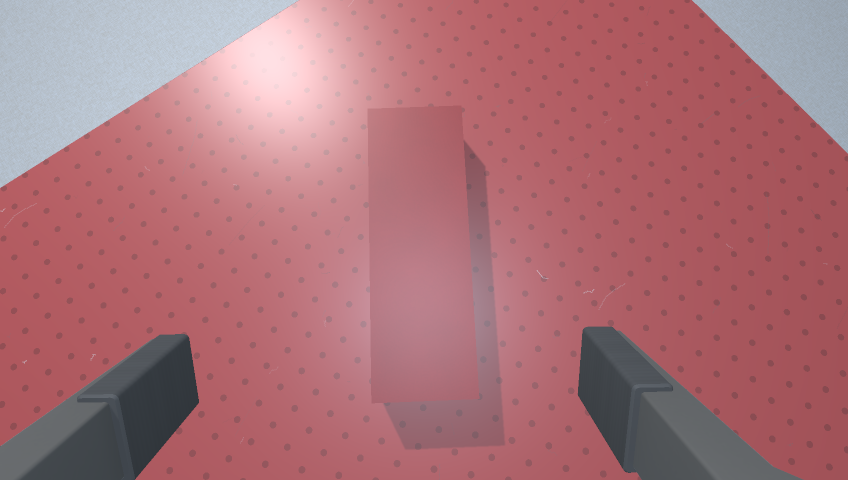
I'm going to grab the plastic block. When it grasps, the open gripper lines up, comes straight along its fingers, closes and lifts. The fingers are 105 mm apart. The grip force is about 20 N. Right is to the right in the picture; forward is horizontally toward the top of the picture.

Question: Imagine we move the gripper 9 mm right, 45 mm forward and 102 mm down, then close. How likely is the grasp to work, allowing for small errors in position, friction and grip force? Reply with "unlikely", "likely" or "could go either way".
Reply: could go either way

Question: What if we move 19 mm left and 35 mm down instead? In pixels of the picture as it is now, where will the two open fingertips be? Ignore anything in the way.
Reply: (194, 360) and (491, 354)

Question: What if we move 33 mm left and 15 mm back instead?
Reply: (64, 428) and (459, 421)
